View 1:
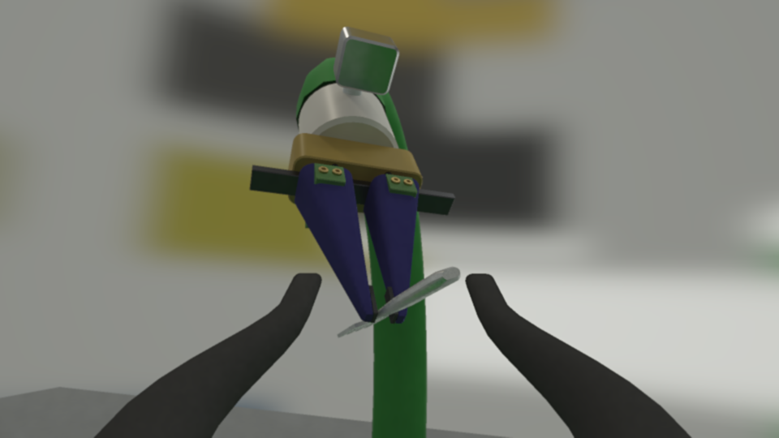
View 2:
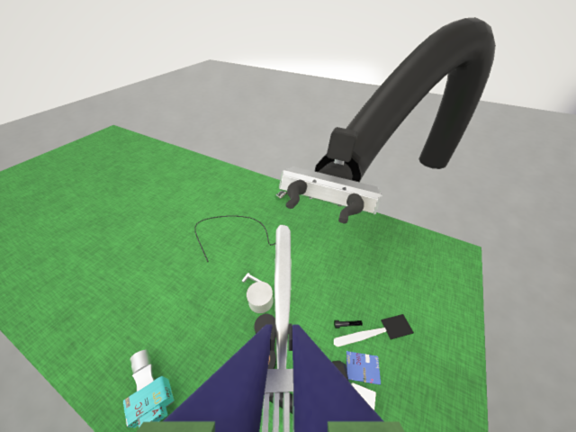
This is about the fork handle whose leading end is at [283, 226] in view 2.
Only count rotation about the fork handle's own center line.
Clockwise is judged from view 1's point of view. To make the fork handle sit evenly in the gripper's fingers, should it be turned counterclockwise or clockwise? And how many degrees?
21° clockwise

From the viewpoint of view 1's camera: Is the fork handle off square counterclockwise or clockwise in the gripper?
Counterclockwise

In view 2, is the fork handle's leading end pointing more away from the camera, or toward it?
Away

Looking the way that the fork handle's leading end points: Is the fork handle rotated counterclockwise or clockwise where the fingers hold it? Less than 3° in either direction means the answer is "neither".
Clockwise
